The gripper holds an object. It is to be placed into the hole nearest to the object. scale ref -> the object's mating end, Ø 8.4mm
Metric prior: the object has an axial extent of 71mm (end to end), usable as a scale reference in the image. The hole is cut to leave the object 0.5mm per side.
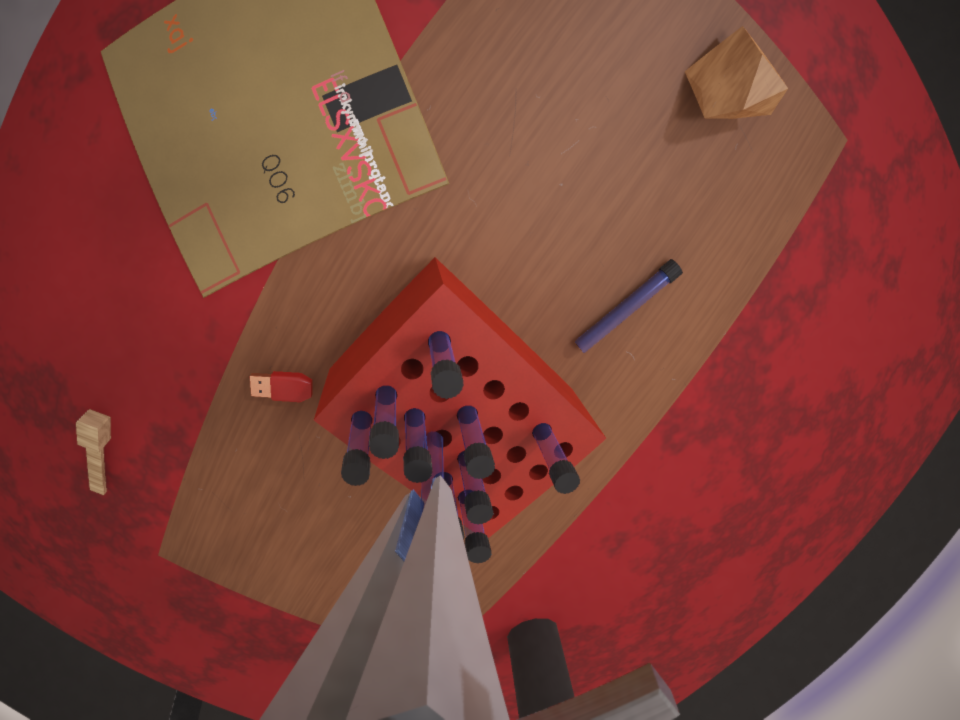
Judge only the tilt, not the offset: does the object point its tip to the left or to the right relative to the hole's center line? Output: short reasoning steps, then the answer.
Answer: Tip at (433, 438)
20 mm back along its center line: (432, 463)
If it were straight, that would be at (436, 464)
The difference has a component of 3.4 px to the left
At about 2.47 px/mm, that's 3.4 / 2.47 = 1.4 mm
Its rear end leans asin(1.4 / 20) = 4° that way, so its tip points to the right
=> Right
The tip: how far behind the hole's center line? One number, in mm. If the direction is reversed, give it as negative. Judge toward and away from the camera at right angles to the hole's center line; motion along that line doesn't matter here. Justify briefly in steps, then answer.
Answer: Tip at (433, 438), hole at (441, 438)
Gap along the axis ≈ 0.5 mm
Pushed straight in, it lands at (433, 438)
Its miss has a component of 1.4 px toward the viewer
Scale that way ≈ 1.91 px/mm
Offset = 1.4 / 1.91 = 0.7 mm
=> -0.7
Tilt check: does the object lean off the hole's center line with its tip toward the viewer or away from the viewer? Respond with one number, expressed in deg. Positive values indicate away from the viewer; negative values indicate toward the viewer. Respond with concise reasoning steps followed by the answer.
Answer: If it were straight, the object would be seen about 32° from end-on
It's seen about 29° from end-on
Its rear end leans 32 - 29 = 3° toward the viewer, so its tip points away from the viewer
=> 3
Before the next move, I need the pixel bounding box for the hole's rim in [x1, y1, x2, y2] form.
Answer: [431, 429, 452, 447]
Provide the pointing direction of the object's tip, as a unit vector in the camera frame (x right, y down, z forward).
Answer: [-0.07, -0.35, 0.93]
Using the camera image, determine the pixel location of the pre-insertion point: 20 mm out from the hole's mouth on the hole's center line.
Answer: (445, 464)
